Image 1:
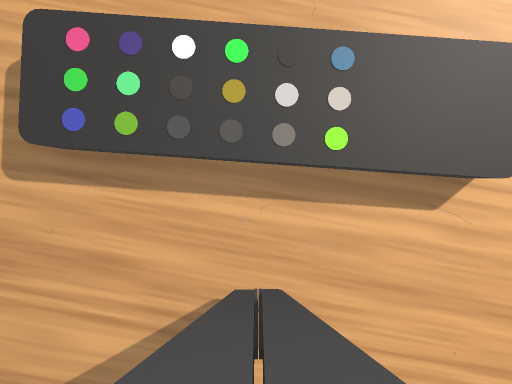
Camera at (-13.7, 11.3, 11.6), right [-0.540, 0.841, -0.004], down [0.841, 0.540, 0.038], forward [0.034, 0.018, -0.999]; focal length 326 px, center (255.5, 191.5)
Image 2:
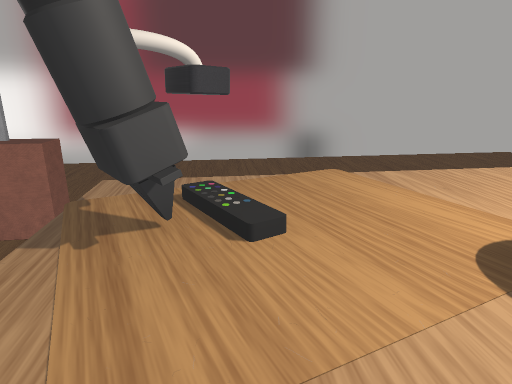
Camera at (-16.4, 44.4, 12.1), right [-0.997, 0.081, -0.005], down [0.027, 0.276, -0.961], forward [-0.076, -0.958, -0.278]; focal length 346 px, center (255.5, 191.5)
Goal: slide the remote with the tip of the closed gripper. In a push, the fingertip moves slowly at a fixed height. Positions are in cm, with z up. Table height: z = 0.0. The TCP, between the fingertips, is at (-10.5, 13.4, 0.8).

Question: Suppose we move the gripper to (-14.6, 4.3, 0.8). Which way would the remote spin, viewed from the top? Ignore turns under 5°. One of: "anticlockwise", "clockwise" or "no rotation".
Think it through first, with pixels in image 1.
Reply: The push goes from (258, 294) to (93, 40).
In image 1, it goes mostly up.
The center of mass is at (272, 100).
The push's line passes left of the center of mass.
Pushing up, left of the center of mass, turns it clockwise.
Answer: clockwise
